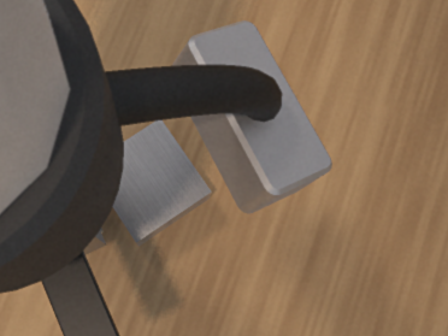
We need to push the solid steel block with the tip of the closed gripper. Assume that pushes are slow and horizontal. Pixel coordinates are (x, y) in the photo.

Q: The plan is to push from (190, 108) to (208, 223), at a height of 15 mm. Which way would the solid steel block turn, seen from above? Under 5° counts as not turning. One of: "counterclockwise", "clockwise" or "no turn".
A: clockwise

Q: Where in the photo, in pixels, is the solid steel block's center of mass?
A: (149, 183)
